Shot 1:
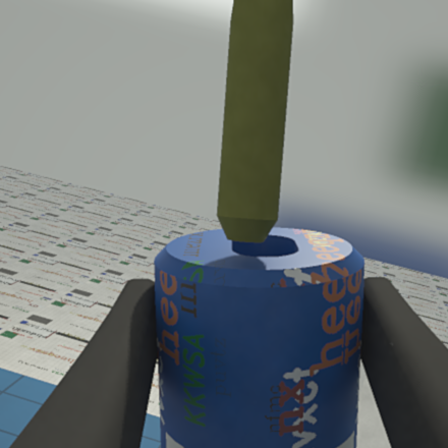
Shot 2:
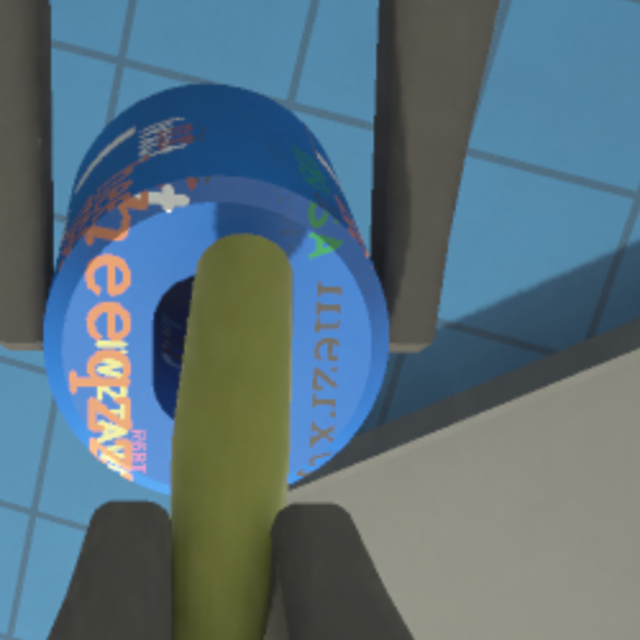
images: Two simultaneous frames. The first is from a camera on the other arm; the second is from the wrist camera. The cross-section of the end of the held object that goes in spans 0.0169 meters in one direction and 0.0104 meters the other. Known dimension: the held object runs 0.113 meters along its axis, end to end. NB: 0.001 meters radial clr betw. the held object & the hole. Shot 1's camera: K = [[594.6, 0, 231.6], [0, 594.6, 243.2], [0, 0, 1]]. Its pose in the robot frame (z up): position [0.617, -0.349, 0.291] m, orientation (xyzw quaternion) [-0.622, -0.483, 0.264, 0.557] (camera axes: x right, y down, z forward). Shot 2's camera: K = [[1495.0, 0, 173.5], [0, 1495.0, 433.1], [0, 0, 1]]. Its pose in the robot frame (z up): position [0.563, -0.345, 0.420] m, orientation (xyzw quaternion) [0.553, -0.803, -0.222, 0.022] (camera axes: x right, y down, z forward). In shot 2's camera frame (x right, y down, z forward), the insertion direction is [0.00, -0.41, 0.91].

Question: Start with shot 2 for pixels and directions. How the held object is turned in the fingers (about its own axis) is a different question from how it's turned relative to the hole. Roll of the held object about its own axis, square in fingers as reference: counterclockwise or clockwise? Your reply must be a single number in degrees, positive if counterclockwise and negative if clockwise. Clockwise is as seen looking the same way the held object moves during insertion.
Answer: 0
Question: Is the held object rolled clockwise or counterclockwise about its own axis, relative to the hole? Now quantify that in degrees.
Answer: 1° clockwise
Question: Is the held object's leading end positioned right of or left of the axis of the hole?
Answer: Right
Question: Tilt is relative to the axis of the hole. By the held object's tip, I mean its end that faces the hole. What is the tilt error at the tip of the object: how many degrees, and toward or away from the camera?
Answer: 8° toward the camera
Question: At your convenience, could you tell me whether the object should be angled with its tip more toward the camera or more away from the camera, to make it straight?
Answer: Away
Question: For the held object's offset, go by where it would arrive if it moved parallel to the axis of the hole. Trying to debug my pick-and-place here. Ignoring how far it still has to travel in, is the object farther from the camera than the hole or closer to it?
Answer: Closer
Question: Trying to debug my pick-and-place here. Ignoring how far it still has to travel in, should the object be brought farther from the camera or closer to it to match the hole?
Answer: Farther
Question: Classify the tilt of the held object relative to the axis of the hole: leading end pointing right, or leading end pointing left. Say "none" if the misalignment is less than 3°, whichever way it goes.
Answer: Right
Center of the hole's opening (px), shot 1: (264, 245)
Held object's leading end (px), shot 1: (245, 240)
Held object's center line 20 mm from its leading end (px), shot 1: (253, 124)
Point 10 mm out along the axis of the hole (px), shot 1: (264, 192)
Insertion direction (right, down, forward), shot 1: [0.01, 0.97, 0.22]
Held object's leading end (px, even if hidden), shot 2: (244, 288)
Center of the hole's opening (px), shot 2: (207, 353)
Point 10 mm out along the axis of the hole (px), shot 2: (209, 387)
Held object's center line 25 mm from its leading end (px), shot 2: (234, 410)
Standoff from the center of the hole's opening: 2.9 mm
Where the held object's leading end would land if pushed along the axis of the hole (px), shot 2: (243, 280)
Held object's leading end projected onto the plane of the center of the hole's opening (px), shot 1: (245, 256)
